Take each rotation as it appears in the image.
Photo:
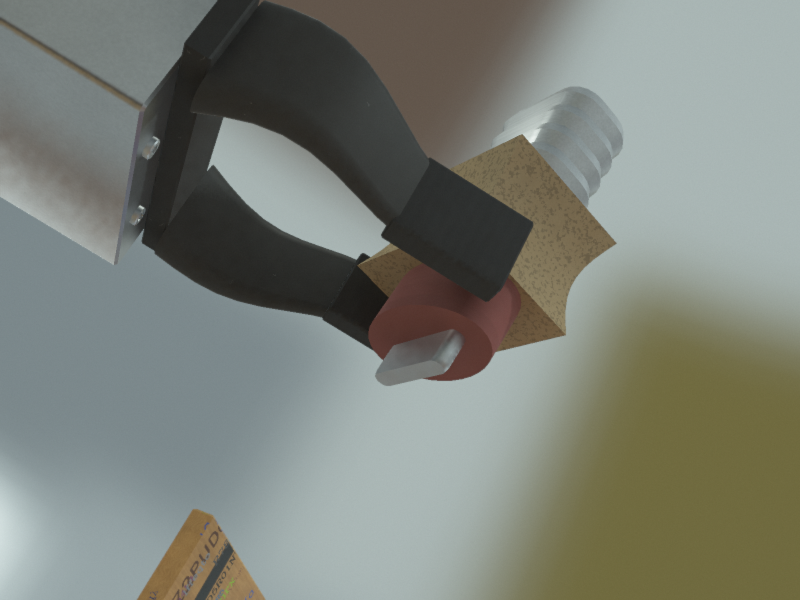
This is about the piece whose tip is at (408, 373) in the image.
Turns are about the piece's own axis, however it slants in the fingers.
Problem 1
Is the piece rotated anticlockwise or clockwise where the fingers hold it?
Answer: Clockwise
